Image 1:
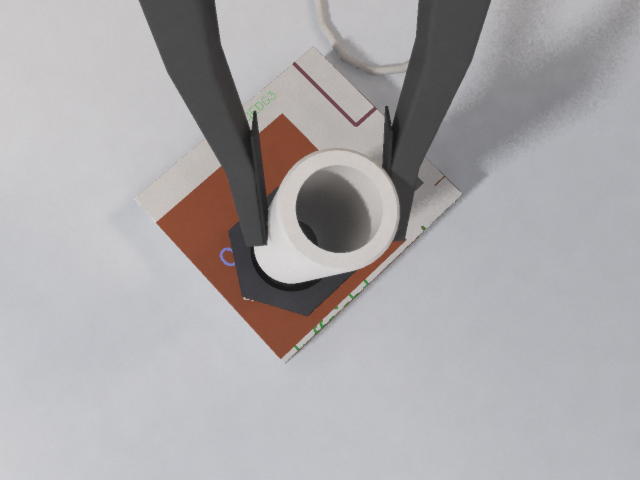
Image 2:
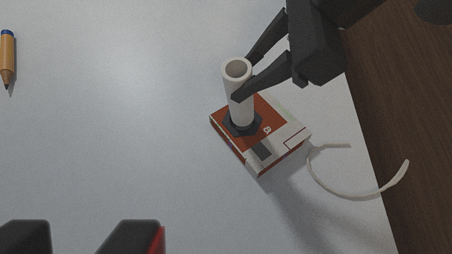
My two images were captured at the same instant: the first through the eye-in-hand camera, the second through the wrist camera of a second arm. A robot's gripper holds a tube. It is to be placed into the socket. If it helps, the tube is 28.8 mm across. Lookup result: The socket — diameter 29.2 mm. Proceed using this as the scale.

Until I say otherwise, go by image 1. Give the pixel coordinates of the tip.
x=291, y=245
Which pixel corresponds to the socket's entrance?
x=292, y=250
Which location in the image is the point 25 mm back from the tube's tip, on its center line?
x=300, y=239
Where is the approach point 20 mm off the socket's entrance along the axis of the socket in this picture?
x=291, y=240
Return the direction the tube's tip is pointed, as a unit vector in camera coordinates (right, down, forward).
[-0.16, 0.10, 0.98]
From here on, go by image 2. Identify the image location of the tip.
x=242, y=116
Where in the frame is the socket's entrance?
x=242, y=119
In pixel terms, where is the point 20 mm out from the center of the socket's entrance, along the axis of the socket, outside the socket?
x=243, y=111
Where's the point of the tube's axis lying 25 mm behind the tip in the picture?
x=241, y=106
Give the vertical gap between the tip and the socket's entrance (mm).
9.0
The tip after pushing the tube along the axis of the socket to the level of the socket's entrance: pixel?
x=242, y=119
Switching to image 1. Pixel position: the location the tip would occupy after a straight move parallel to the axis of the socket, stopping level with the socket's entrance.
x=292, y=250
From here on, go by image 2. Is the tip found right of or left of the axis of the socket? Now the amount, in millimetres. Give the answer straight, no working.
0.0 mm
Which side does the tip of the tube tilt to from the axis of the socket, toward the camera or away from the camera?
away
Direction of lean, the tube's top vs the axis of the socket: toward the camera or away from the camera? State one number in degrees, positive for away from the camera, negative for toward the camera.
-8
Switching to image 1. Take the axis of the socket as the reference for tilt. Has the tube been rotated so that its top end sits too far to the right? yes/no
yes
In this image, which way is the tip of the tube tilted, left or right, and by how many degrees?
Left, 8 degrees
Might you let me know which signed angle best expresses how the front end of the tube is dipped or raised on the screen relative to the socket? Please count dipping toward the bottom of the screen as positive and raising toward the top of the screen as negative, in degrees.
-6°
